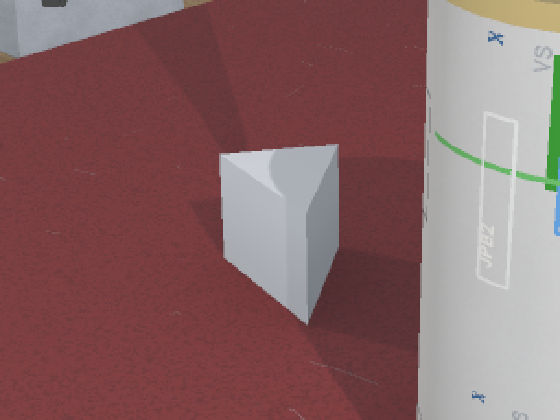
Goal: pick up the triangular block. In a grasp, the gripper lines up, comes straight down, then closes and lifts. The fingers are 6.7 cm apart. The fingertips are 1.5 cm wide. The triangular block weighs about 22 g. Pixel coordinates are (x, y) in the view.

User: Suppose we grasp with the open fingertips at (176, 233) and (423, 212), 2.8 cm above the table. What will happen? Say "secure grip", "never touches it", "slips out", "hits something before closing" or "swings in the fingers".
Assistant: secure grip
